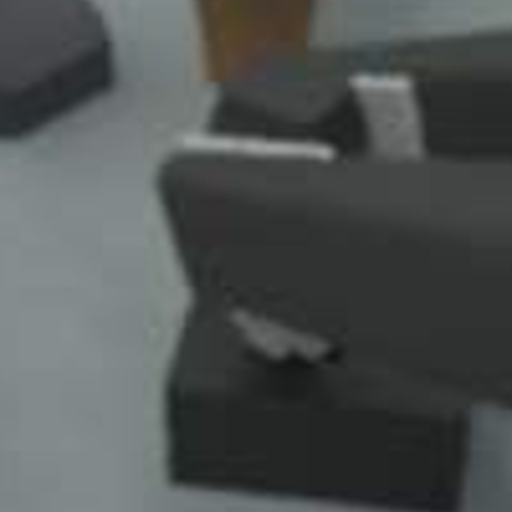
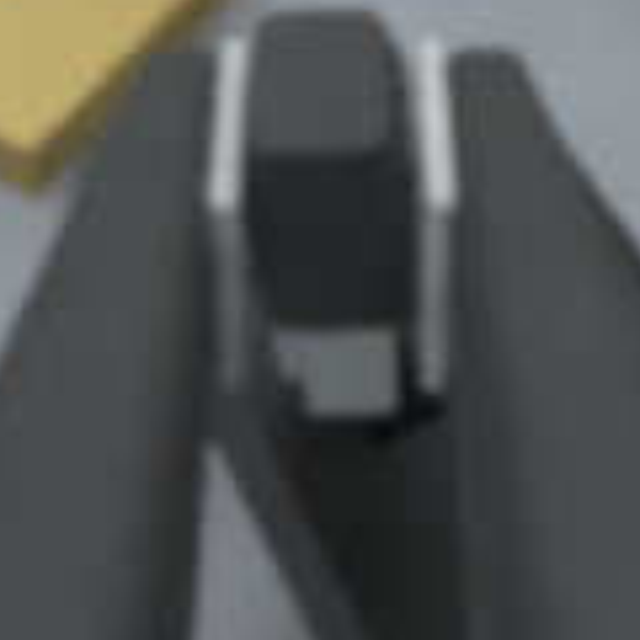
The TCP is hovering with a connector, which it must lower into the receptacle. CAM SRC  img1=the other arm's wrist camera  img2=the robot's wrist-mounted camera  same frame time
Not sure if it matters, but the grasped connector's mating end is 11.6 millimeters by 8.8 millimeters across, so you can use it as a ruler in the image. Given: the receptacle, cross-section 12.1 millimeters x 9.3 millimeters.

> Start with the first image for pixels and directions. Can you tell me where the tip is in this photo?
[290, 324]

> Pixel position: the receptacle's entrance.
[298, 340]

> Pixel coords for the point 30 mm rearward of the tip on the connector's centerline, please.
[288, 123]

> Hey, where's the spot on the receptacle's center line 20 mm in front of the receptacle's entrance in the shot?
[300, 202]

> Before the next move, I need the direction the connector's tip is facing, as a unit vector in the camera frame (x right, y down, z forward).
[0.08, 0.60, 0.80]

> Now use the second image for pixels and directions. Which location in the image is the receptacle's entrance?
[377, 373]

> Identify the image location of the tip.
[351, 348]

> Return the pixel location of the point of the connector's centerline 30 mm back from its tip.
[325, 124]

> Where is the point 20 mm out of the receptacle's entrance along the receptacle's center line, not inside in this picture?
[386, 225]

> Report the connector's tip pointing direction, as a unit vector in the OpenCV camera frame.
[0.06, 0.70, 0.71]

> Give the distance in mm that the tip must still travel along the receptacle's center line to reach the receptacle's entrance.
4 mm

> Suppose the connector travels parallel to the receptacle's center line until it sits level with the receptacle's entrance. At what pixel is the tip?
[350, 376]

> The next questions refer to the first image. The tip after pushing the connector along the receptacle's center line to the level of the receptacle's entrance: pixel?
[289, 350]

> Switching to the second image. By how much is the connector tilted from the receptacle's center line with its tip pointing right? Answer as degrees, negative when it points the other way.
5

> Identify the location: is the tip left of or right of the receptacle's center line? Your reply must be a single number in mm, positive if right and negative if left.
-2

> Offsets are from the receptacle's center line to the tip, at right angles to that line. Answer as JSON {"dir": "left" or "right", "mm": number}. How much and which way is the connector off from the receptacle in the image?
{"dir": "left", "mm": 2}

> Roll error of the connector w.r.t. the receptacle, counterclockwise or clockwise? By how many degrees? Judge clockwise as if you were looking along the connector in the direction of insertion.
clockwise, 26°

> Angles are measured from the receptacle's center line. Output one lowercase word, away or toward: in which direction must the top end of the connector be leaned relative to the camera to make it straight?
away

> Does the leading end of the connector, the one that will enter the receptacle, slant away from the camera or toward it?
away

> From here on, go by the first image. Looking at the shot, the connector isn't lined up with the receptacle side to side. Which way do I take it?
Right

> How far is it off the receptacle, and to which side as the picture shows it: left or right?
1 mm to the left
